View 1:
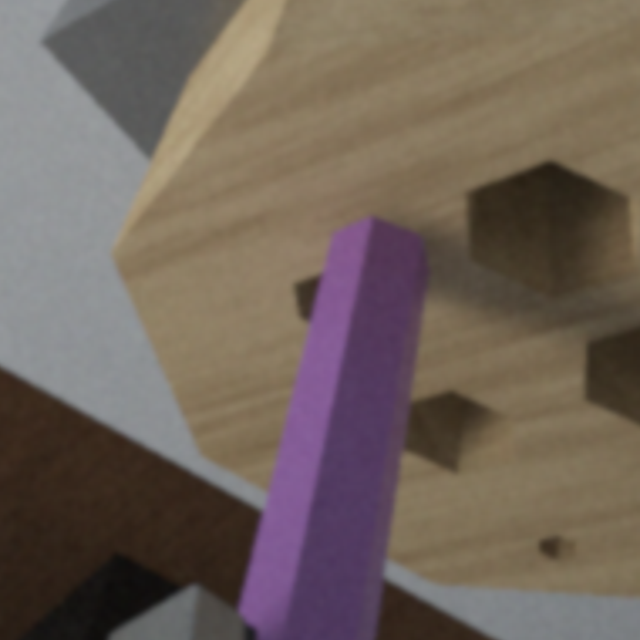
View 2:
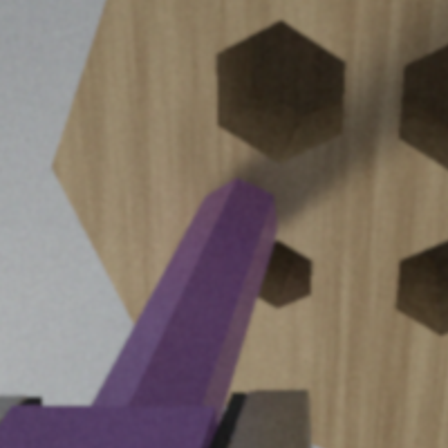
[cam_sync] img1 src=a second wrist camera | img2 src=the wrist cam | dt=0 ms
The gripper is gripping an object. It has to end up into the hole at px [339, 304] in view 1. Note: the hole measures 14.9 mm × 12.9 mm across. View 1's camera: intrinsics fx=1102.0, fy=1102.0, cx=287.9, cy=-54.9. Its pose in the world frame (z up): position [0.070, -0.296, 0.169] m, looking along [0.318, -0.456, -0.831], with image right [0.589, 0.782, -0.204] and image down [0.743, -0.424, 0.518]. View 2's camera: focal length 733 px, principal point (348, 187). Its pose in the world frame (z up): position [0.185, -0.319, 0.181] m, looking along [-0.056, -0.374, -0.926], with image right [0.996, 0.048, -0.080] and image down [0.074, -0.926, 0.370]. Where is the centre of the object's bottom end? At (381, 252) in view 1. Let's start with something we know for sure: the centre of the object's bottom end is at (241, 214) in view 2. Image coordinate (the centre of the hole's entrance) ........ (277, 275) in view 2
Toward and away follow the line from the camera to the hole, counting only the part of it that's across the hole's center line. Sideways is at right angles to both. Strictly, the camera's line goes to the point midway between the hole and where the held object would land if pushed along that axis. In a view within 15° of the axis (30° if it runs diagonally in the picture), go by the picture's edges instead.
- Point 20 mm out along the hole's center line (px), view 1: (313, 423)
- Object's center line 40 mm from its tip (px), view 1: (325, 533)
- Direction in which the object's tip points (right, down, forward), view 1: [0.22, -0.56, 0.80]
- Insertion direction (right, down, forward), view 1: [0.20, -0.52, 0.83]
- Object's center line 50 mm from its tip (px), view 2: (163, 399)
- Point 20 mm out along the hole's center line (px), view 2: (257, 334)
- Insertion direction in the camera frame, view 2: [0.08, -0.37, 0.93]
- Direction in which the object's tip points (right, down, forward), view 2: [0.05, -0.41, 0.91]
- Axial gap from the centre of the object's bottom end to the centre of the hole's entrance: 0.5 mm
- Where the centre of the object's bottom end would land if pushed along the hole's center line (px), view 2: (242, 212)
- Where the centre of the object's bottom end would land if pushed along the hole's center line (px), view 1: (381, 249)
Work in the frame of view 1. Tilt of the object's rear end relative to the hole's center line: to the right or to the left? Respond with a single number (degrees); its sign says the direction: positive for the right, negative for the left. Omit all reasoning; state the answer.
-1
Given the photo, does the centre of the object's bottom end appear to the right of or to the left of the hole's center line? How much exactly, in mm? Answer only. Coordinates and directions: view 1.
Right, 4.5 mm
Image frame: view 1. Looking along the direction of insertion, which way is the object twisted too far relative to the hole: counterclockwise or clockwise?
counterclockwise
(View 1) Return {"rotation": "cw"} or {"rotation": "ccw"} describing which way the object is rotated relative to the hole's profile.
{"rotation": "ccw"}
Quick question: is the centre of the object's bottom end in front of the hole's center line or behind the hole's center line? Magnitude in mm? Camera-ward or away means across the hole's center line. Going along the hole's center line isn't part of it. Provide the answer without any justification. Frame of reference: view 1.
In front, 13.3 mm
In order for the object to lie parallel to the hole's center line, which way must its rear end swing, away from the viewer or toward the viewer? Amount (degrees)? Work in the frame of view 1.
Toward, 3°
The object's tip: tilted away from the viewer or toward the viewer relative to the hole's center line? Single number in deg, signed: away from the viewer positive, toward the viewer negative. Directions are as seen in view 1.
-3
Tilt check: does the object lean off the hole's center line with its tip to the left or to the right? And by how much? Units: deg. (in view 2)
Left, 2°
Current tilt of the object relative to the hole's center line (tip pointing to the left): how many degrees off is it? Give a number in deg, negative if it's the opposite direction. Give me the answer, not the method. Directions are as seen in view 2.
2
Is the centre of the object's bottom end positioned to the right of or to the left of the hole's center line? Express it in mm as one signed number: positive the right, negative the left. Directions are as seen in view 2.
-10.7
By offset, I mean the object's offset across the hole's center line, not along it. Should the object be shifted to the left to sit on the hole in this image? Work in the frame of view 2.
No
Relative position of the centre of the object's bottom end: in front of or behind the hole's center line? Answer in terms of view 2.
In front
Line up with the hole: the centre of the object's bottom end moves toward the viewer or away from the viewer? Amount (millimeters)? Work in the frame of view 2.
Away, 9.1 mm
